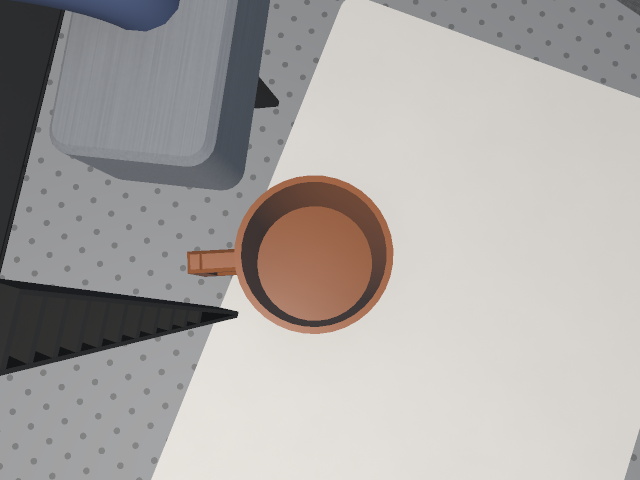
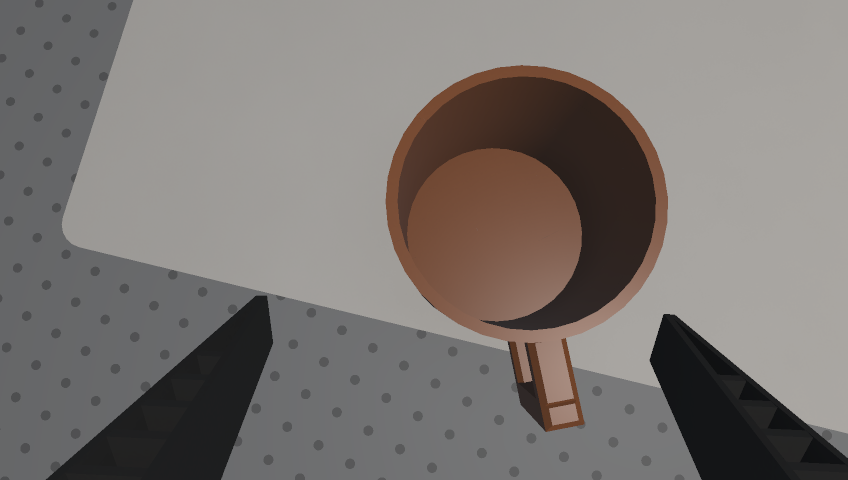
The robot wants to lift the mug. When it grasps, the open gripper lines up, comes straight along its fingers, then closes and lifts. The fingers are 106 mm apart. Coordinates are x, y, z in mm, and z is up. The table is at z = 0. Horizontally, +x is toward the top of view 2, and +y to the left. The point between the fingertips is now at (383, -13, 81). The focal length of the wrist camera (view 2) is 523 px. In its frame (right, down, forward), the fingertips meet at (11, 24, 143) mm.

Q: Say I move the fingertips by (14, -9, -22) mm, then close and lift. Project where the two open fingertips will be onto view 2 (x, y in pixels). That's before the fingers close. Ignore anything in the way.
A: (318, 274) and (651, 289)

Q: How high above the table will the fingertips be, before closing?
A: 59 mm

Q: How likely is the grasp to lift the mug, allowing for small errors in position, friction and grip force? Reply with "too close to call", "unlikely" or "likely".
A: too close to call

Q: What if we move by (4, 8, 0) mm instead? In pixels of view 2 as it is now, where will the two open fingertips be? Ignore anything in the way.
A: (240, 304) and (624, 321)

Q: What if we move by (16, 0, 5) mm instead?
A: (267, 261) and (660, 279)

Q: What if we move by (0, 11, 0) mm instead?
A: (230, 319) and (615, 337)

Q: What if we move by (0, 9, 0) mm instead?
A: (239, 319) and (624, 336)
